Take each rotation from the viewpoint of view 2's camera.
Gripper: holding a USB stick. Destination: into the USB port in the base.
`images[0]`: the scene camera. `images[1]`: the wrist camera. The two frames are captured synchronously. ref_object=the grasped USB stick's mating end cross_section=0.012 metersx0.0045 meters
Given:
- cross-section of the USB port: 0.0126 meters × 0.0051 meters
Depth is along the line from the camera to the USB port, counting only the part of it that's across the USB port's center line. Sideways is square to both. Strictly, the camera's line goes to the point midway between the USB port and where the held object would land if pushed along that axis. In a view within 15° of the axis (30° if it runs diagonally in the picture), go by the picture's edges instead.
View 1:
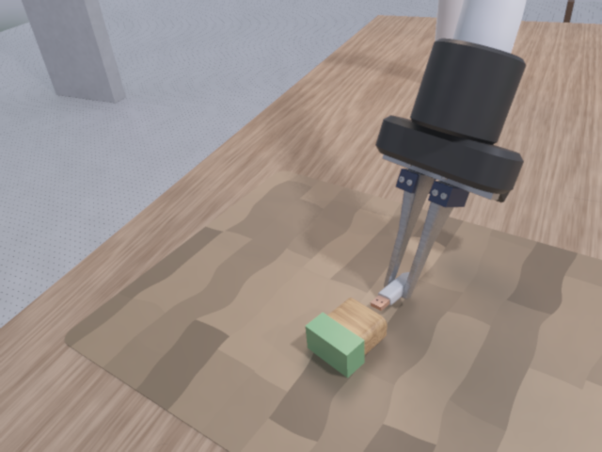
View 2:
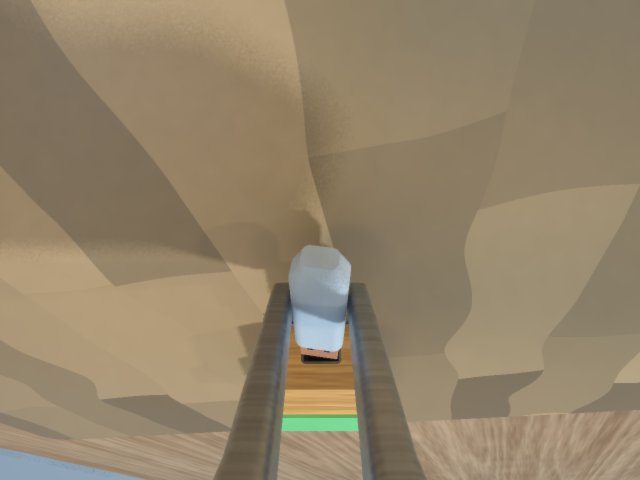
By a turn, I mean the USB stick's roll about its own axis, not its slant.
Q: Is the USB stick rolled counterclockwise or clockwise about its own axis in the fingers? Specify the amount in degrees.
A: clockwise, 9 degrees
